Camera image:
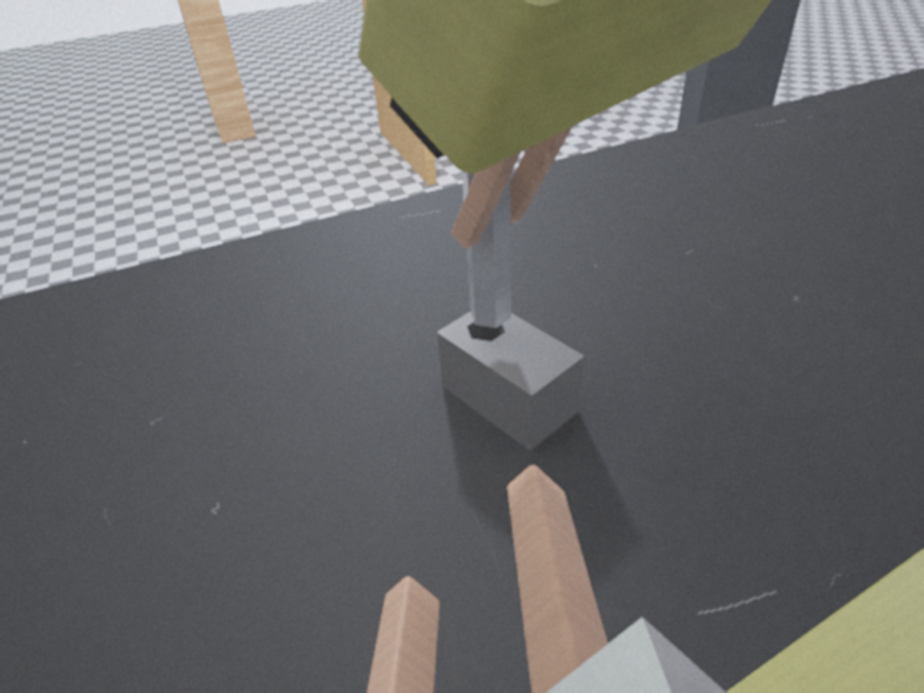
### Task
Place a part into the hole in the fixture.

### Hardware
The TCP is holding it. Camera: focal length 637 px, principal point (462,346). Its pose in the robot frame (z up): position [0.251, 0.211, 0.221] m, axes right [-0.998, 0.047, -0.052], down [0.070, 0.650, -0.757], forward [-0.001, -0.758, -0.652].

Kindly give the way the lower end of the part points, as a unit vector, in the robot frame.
[-0.01, -0.01, -1.00]
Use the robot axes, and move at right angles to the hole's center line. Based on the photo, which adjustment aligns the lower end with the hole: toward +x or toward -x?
+x
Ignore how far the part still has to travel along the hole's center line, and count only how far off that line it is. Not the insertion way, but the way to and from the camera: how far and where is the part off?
5.6 mm too close to the camera
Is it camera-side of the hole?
Yes.
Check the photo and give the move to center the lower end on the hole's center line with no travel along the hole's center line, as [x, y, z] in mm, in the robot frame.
[2.0, -5.7, 0.0]
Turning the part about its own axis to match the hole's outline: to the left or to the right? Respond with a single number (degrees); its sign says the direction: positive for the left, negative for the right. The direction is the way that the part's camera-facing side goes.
0
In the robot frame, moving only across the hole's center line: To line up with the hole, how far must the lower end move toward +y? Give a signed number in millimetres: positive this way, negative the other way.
-5.7
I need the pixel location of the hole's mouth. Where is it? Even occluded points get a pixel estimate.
(485,329)
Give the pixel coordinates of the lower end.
(490,314)
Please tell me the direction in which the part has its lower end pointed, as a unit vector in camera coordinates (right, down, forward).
[0.06, 0.75, 0.66]
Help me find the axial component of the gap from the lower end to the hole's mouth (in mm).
12.6 mm
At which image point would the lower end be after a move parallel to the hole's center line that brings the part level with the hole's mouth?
(491,336)
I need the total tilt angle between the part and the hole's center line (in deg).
1°
